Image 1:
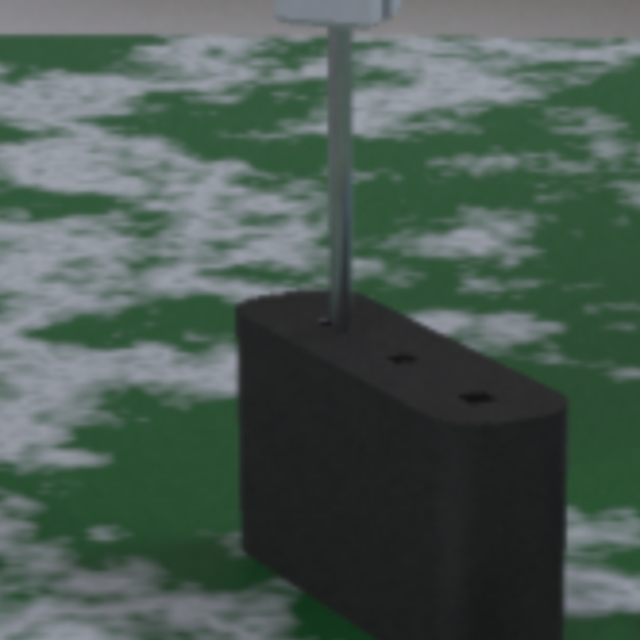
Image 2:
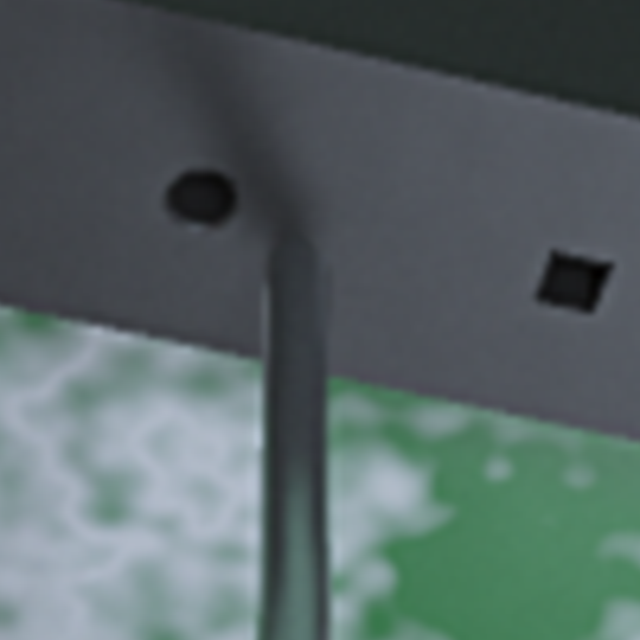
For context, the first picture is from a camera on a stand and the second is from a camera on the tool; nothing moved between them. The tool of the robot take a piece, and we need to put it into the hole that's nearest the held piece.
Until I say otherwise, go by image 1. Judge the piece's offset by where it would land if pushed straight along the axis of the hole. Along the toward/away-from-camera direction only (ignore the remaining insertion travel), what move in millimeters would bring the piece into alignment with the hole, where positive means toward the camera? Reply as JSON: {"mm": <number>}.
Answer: {"mm": -7}

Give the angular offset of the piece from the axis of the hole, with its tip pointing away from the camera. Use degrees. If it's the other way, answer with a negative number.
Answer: -0.8

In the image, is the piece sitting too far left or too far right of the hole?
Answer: Right
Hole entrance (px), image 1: (331, 322)
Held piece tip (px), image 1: (341, 332)
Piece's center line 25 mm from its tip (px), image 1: (340, 195)
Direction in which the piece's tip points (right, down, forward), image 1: [-0.01, 0.89, 0.45]
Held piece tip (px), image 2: (296, 247)
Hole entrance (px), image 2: (202, 201)
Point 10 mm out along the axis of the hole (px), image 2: (198, 287)
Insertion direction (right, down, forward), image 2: [0.00, -0.57, 0.82]
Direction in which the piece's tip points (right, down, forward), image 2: [0.01, -0.56, 0.83]
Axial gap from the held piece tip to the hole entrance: 0 mm
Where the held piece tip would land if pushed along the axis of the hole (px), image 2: (296, 245)
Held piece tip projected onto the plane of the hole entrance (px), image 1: (341, 333)

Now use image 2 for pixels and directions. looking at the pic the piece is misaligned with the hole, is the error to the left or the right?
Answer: to the right

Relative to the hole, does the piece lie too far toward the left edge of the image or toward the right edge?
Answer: It lies too far toward the right edge.
